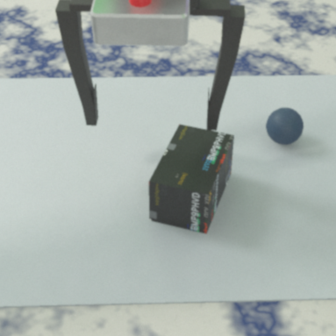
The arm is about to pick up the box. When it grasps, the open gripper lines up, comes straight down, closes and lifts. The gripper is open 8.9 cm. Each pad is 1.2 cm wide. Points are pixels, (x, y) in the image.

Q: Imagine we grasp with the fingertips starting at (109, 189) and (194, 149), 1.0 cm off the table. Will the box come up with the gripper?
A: No
